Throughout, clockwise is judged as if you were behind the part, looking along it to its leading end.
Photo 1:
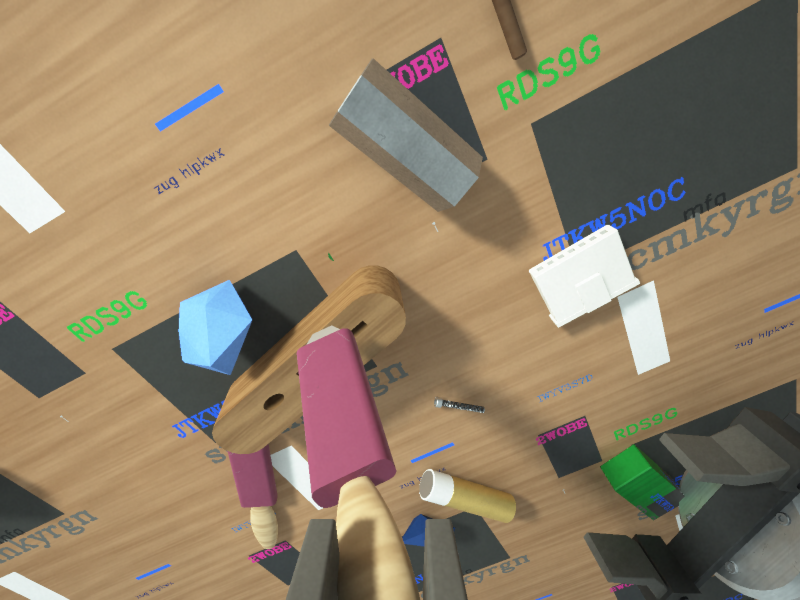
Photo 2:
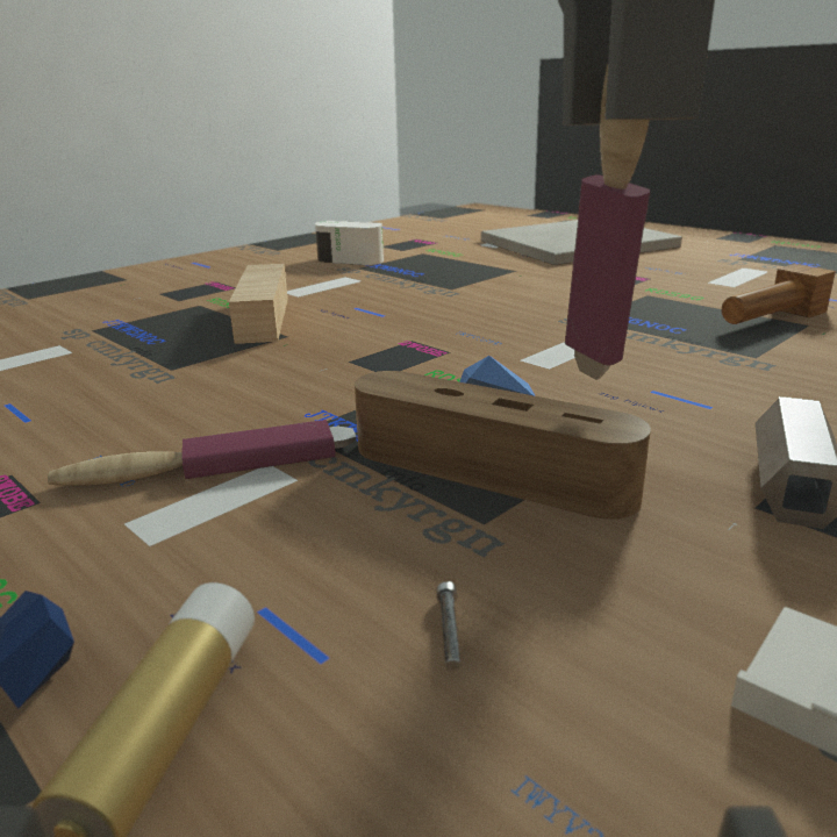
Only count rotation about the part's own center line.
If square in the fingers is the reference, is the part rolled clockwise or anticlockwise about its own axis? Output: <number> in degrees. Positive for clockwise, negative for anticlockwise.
-19.1

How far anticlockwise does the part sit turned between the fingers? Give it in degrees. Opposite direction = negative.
19.1
